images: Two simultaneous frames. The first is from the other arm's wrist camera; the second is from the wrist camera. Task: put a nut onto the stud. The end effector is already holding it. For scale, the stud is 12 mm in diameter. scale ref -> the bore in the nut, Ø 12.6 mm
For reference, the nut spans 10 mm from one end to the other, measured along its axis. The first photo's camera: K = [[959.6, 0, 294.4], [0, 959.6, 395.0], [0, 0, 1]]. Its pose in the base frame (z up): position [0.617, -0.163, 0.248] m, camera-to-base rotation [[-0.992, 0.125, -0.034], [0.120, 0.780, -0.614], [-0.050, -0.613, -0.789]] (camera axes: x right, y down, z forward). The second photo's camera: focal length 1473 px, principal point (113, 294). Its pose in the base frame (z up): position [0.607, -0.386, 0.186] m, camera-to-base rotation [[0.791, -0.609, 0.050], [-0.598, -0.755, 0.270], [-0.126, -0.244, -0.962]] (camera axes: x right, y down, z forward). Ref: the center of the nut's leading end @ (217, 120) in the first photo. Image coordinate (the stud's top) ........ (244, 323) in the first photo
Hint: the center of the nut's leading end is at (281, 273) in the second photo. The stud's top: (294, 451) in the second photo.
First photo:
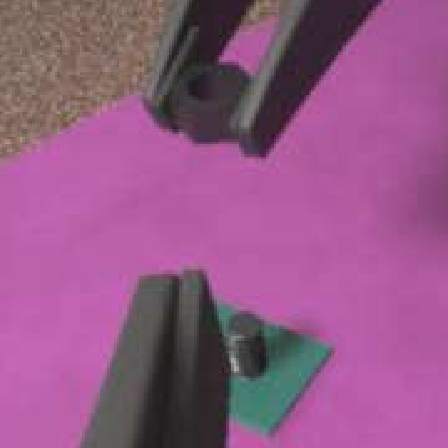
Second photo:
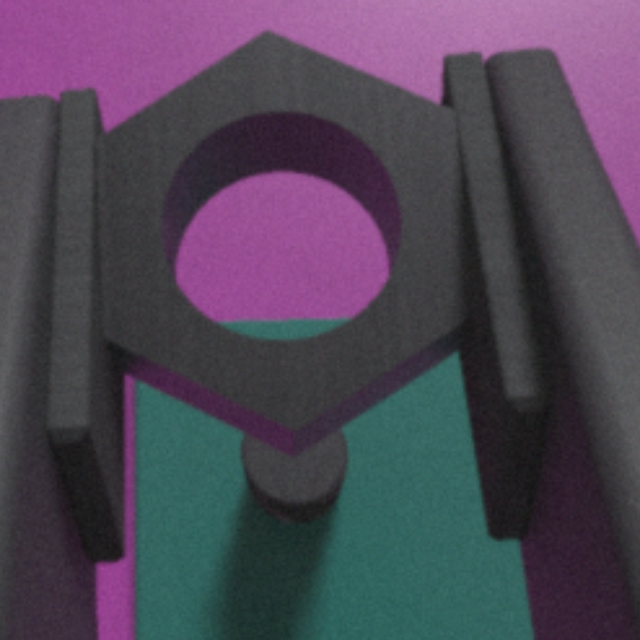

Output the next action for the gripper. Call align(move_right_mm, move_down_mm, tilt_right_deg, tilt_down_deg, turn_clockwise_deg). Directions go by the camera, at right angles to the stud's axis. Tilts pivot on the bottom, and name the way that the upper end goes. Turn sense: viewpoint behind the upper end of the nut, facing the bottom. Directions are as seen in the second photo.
align(0.1, -0.1, -1, 0, 0)
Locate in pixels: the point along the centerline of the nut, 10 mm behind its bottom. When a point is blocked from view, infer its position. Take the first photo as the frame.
(212, 86)
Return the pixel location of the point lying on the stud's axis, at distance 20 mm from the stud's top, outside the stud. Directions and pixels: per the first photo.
(238, 278)
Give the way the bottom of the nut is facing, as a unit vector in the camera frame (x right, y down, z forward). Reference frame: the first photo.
[0.06, 0.62, 0.78]
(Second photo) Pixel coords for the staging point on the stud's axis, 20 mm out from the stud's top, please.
(292, 422)
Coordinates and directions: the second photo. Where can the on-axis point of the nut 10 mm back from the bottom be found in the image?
(280, 224)
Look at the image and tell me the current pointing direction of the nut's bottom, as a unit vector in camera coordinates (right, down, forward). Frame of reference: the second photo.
[0.12, 0.24, 0.96]
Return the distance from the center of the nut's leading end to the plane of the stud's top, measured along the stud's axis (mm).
76 mm
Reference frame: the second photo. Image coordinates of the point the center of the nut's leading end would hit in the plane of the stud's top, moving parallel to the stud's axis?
(293, 452)
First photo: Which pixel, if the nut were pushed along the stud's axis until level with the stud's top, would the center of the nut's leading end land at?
(244, 323)
